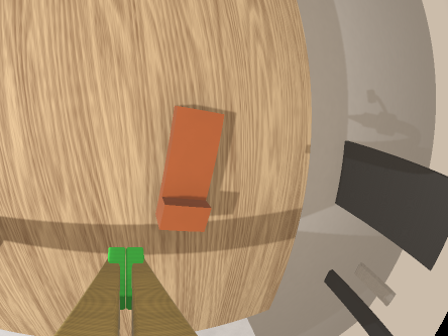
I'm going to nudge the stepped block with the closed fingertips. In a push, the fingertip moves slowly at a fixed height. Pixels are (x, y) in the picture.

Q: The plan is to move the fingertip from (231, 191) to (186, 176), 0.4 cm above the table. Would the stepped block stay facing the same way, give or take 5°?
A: Yes
